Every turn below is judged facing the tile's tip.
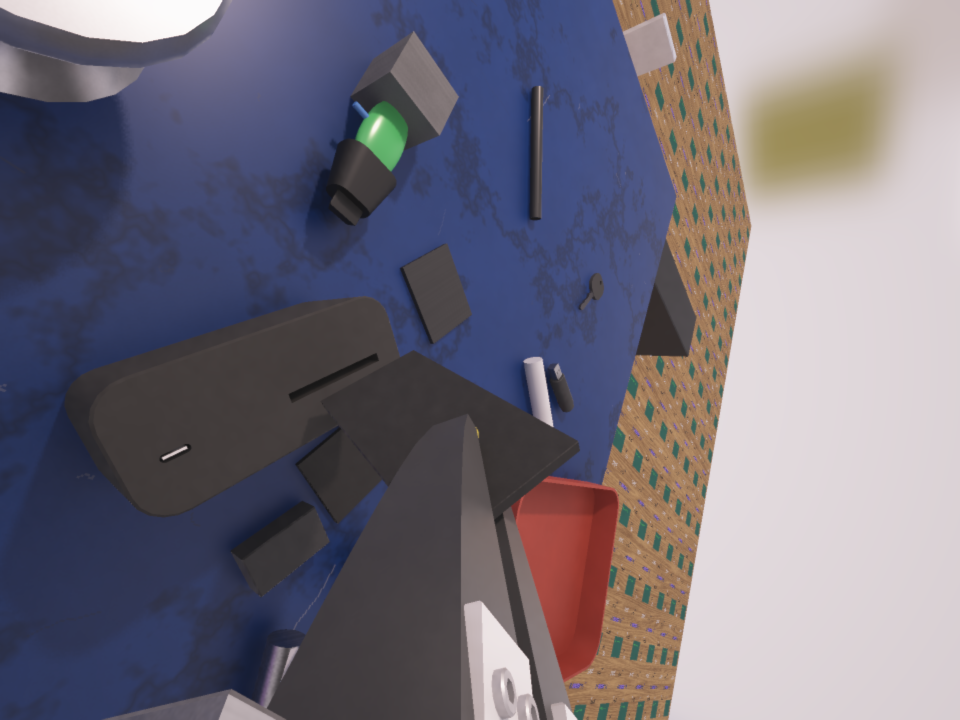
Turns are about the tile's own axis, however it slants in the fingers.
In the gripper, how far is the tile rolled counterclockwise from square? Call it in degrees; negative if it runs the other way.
8.8

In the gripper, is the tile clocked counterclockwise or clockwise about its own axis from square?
Counterclockwise
